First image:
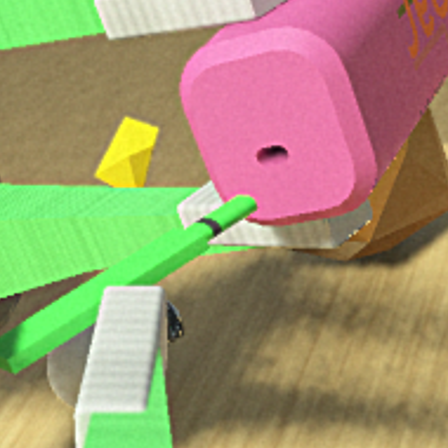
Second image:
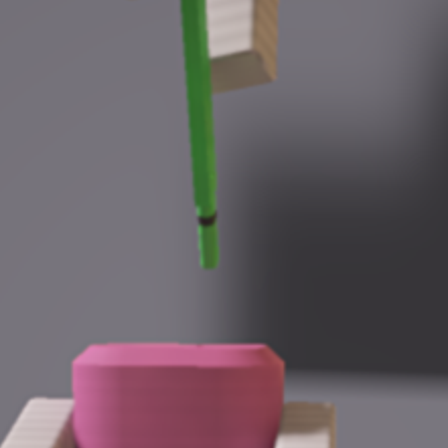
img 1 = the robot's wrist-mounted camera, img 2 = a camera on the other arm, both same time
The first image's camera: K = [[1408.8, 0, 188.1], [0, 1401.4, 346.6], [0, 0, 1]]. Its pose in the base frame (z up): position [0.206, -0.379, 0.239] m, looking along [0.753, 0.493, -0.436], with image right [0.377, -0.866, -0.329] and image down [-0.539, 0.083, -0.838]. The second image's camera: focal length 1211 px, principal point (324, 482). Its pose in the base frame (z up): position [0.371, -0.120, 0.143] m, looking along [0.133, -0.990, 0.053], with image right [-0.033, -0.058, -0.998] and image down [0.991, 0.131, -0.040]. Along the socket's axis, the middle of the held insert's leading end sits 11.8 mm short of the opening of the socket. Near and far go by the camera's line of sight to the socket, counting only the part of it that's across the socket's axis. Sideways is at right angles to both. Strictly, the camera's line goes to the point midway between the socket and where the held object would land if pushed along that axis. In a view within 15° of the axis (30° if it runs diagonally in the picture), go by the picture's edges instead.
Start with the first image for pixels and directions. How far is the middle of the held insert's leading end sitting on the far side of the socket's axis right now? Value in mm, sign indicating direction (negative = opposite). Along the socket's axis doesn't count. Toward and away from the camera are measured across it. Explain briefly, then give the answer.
The first image: tip at (247, 202), socket at (272, 155)
The second image: tip at (210, 263), socket at (198, 346)
Let g be the gap along the axis, d the offset away from the first image's camera, and s the offset to the right in the first image
s ≈ 1.5 mm
In the first image it looks 7.0 mm out along the axis: 0.53 g + 0.85 d - 0.01 s = 7.0
In the second image it looks 11.8 mm out along the axis: 1.0 g - 0.02 d + 0.01 s = 11.8
Solving: g = 11.8 mm, d = 0.9 mm
Final answer: +0.9

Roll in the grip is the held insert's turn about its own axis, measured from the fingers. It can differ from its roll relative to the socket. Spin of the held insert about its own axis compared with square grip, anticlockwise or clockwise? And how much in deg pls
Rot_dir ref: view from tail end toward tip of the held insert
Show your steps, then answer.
Across its tip, its midline runs from (245, 195) to (250, 210)
Square in the fingers, that would run from (247, 196) to (247, 208)
So it's rolled about 28° anticlockwise
Final answer: Anticlockwise, 28°

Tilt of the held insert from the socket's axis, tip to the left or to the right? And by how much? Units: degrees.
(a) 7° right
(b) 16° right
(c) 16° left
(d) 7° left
b

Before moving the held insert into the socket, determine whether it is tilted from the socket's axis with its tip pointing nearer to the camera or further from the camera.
Nearer

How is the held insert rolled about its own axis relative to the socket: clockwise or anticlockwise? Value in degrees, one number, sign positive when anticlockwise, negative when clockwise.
-2
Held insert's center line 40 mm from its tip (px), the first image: (10, 352)
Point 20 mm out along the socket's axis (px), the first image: (220, 218)
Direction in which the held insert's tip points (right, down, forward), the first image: [0.75, -0.51, 0.42]
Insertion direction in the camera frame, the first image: [0.39, -0.52, 0.76]
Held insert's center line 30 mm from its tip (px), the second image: (196, 49)
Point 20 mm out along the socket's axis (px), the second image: (197, 204)
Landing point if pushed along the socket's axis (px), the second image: (210, 346)
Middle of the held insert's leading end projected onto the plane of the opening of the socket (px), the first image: (277, 166)
